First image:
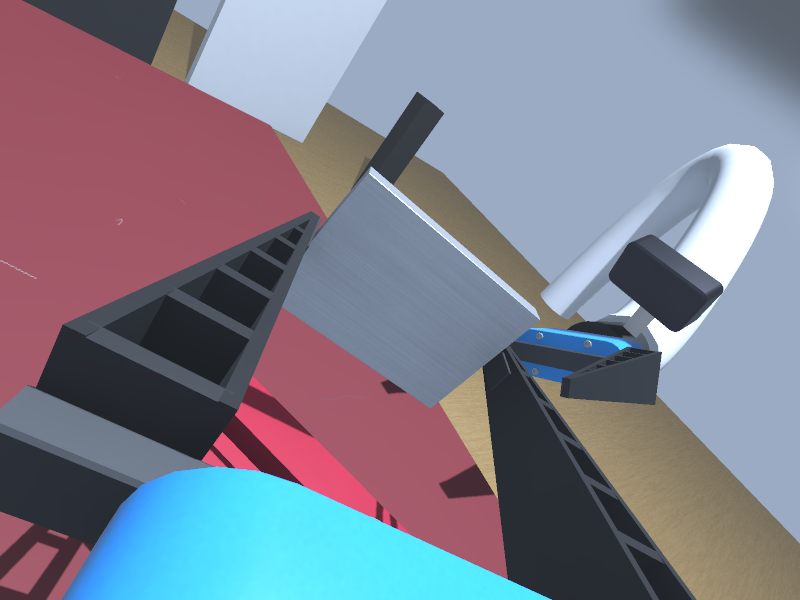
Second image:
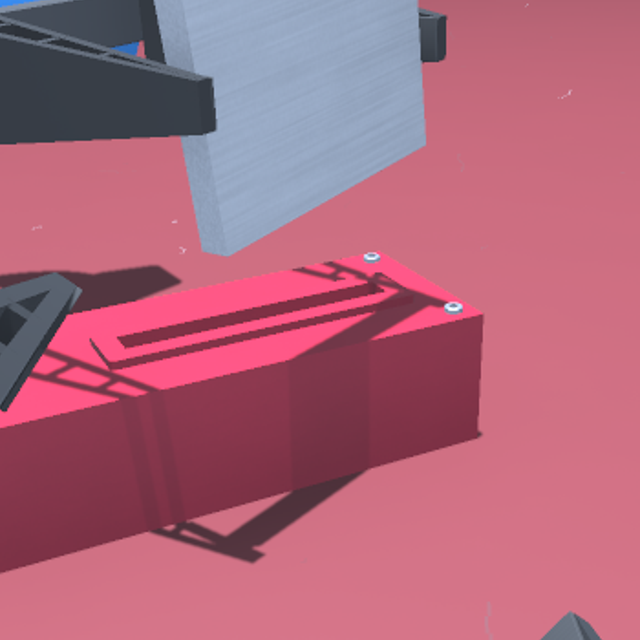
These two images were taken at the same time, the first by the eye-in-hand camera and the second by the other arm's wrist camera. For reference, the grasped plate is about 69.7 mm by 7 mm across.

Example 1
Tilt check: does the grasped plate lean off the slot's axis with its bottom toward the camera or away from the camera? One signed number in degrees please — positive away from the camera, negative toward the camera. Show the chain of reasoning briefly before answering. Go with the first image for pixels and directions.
Bottom at (355, 350)
50 mm back along its center line: (458, 249)
If it were straight, that would be at (446, 238)
The difference has a component of 0.1 px toward the camera
At about 0.78 px/mm, that's 0.1 / 0.78 = 0.1 mm
Its tail end leans asin(0.1 / 50) = 0° that way
So: 0

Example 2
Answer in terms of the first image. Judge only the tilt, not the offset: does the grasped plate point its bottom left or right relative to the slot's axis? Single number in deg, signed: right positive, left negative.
-6

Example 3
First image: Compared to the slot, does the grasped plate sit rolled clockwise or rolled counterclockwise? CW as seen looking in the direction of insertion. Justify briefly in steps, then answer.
Across its bottom, its midline runs from (268, 291) to (429, 401)
Matched to the slot, that would run from (288, 275) to (424, 428)
So it's rolled about 26° counterclockwise
So: counterclockwise

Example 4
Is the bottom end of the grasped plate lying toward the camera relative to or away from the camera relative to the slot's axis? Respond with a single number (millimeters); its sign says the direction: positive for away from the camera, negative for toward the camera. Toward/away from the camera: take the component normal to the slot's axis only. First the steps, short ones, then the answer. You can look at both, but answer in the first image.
The first image: bottom at (355, 350), slot at (272, 467)
The second image: bottom at (323, 194), slot at (255, 313)
Let g be the gap along the axis, d the offset away from the first image's camera, and s the offset to the right in the first image
s ≈ -3.6 mm
In the first image it looks 44.2 mm out along the axis: 0.67 g + 0.74 d + 0.01 s = 44.2
In the second image it looks 24.4 mm out along the axis: 0.93 g - 0.33 d - 0.18 s = 24.4
Solving: g = 35.4 mm, d = 27.7 mm
So: +27.7
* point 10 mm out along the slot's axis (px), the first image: (287, 449)
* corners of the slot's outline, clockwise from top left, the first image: (186, 394), (205, 384), (358, 541), (346, 561)
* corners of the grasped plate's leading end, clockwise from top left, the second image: (202, 252), (401, 142), (426, 145), (228, 257)
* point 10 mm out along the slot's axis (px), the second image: (253, 275)
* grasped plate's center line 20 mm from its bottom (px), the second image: (312, 99)
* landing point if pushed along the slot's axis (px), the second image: (328, 345)
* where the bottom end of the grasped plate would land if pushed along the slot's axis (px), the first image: (303, 414)
